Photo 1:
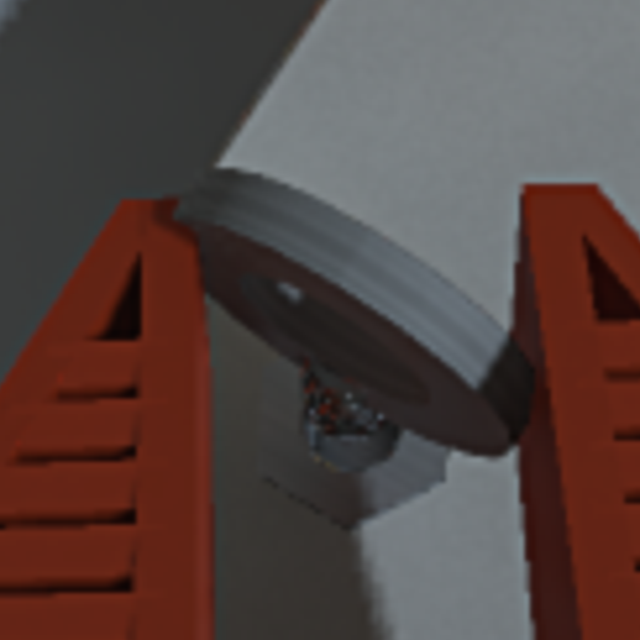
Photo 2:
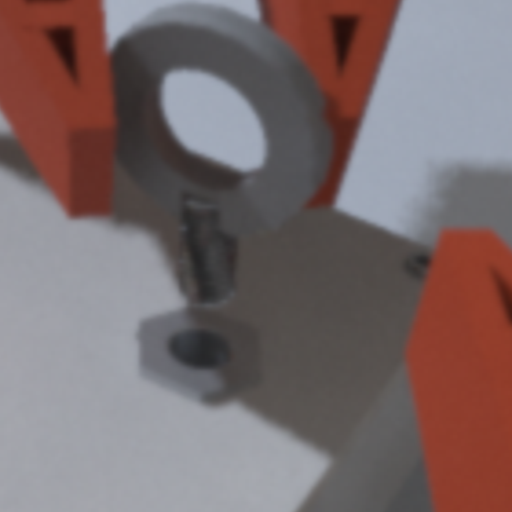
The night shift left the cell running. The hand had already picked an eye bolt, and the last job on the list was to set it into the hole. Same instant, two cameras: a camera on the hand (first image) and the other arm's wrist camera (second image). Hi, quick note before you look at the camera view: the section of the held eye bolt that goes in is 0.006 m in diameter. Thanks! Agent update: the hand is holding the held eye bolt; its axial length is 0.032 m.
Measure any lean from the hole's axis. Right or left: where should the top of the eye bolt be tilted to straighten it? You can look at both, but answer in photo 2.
right
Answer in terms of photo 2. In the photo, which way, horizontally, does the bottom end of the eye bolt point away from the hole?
Right
